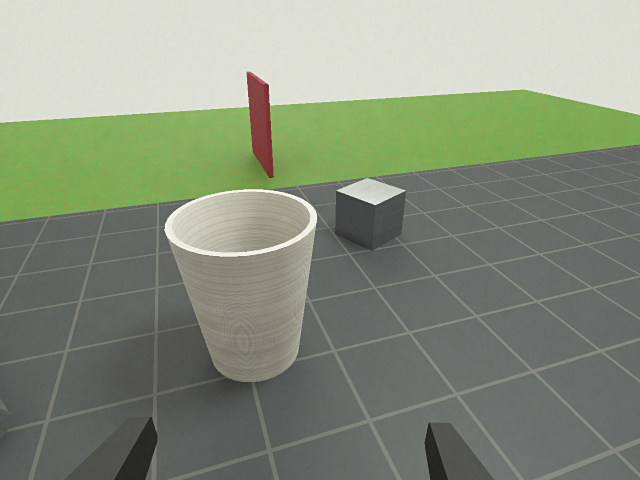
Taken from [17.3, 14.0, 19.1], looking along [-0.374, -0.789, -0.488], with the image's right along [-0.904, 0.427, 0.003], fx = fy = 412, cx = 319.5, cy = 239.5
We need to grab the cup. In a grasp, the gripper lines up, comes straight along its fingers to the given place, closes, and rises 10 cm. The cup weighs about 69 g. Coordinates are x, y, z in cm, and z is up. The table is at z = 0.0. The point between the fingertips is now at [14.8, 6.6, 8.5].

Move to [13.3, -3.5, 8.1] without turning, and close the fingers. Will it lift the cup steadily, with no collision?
No.

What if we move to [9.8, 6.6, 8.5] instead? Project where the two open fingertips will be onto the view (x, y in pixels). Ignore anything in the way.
[309, 371] and [546, 376]

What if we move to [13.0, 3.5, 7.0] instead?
[202, 369] and [409, 373]

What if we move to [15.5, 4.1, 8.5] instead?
[122, 374] and [360, 379]

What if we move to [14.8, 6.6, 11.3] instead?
[133, 355] and [440, 360]

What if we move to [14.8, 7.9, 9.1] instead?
[155, 450] and [461, 456]

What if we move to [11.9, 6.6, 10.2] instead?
[245, 352] and [512, 356]

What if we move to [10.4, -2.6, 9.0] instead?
[224, 239] and [382, 241]
